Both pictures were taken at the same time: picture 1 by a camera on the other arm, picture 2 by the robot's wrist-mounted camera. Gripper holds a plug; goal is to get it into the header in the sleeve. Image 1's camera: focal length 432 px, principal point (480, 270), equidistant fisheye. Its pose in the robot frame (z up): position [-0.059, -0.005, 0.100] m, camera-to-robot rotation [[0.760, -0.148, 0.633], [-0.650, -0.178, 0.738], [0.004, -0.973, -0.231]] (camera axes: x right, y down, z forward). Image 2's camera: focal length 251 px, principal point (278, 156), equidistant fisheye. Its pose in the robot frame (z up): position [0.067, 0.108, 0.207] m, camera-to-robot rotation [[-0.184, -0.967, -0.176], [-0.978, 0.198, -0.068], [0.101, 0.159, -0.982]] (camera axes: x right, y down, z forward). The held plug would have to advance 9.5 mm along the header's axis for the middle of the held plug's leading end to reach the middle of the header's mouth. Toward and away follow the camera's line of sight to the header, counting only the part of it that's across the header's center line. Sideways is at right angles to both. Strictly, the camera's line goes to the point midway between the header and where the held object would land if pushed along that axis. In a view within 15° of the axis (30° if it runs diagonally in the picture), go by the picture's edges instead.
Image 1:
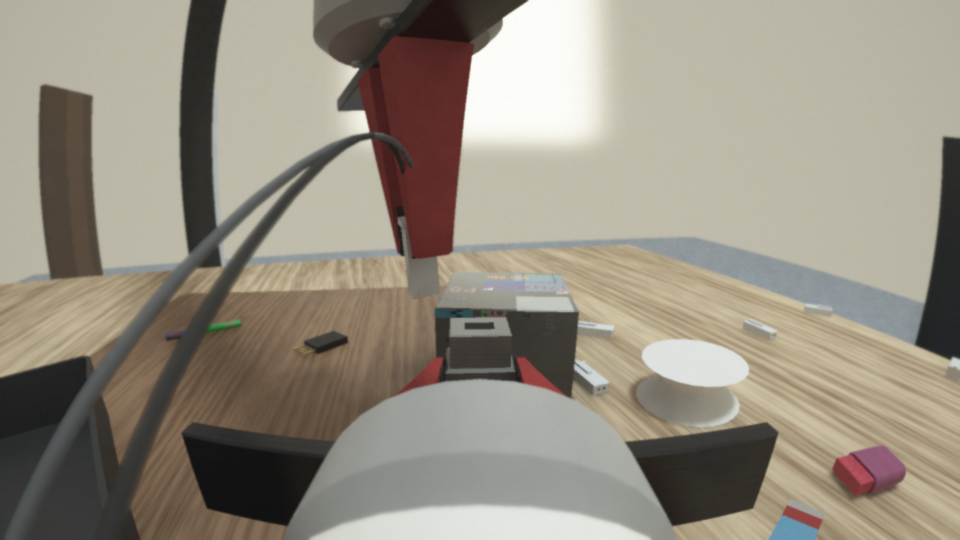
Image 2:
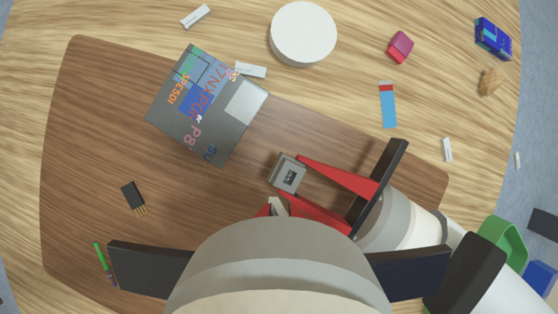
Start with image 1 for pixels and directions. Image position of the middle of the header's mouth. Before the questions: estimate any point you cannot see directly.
(479, 325)
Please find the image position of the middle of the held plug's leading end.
(424, 293)
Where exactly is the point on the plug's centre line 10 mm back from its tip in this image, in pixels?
(421, 264)
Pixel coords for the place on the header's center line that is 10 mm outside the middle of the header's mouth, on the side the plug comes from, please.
(479, 295)
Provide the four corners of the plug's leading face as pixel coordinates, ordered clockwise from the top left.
(408, 292), (435, 286), (440, 293), (413, 299)
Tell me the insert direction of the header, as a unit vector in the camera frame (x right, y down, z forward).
[0.00, 0.97, 0.25]
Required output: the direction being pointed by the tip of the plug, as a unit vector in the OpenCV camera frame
[0.04, 0.90, 0.43]
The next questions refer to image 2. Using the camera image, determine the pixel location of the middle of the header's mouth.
(290, 177)
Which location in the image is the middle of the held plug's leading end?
(272, 203)
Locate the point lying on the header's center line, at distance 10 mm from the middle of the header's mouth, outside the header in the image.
(292, 181)
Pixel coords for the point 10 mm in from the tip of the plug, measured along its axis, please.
(276, 210)
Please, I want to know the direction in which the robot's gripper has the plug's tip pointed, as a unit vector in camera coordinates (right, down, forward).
[-0.26, -0.29, 0.92]
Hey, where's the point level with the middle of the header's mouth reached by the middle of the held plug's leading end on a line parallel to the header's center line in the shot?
(270, 198)
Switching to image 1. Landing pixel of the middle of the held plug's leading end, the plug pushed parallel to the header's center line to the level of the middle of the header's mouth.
(425, 320)
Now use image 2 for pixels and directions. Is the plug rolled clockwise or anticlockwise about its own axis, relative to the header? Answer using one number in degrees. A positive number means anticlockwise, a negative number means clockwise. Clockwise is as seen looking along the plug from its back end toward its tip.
19.7
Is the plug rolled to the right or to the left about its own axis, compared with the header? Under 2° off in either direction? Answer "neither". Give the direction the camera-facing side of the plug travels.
left
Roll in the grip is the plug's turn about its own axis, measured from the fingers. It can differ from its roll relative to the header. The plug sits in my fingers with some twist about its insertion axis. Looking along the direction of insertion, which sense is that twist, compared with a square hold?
Clockwise
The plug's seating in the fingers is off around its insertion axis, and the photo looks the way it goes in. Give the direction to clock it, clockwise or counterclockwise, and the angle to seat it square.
counterclockwise, 7.9°
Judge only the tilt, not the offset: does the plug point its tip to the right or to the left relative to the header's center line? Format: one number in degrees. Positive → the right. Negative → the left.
-4.7
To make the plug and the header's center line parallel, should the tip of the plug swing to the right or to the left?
right
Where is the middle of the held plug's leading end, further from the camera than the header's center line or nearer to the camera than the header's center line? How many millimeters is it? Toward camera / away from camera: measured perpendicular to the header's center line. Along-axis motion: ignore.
7 mm further
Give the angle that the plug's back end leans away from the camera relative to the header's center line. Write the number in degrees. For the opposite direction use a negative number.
10.0
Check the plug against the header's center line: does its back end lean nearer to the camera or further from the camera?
further
